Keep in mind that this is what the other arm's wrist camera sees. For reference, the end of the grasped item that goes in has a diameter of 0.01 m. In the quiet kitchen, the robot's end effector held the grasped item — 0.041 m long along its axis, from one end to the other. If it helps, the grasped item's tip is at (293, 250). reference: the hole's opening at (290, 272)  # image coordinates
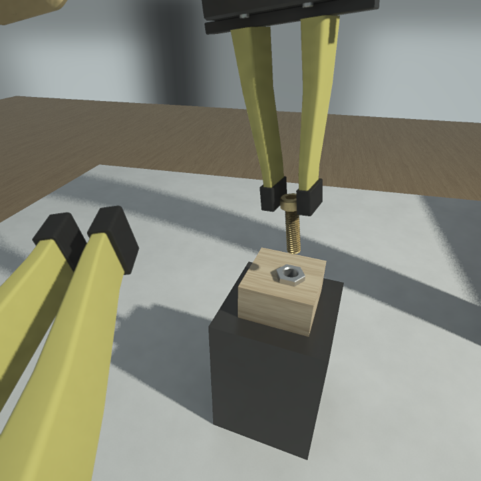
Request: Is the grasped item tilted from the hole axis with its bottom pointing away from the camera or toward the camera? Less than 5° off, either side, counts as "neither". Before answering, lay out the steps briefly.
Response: Bottom at (293, 250)
30 mm back along its center line: (292, 212)
If it were straight, that would be at (297, 213)
The difference has a component of 0.5 px away from the camera
At about 0.67 px/mm, that's 0.5 / 0.67 = 0.7 mm
Its back end leans asin(0.7 / 30) = 1° that way, so its bottom points toward the camera
Final answer: neither

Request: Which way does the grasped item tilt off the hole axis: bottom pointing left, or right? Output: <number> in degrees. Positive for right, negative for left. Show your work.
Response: Bottom at (293, 250)
30 mm back along its center line: (292, 212)
If it were straight, that would be at (297, 213)
The difference has a component of 5.8 px left
At about 1.5 px/mm, that's 5.8 / 1.5 = 3.9 mm
Its back end leans asin(3.9 / 30) = 7° that way, so its bottom points right
Final answer: 7

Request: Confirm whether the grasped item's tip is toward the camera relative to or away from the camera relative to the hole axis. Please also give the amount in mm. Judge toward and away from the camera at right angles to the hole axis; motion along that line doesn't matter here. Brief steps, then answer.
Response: Bottom at (293, 250), hole at (290, 272)
Gap along the axis ≈ 22.1 mm
Pushed straight in, it lands at (291, 275)
Its miss has a component of 3.0 px toward the camera
Scale that way ≈ 0.79 px/mm
Offset = 3.0 / 0.79 = 3.8 mm
Final answer: 3.8 mm toward

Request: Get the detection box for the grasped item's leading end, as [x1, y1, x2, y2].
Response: [287, 247, 300, 254]

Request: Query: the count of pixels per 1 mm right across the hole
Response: 1.3

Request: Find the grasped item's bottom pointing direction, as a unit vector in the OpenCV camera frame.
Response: [0.11, 0.87, 0.48]
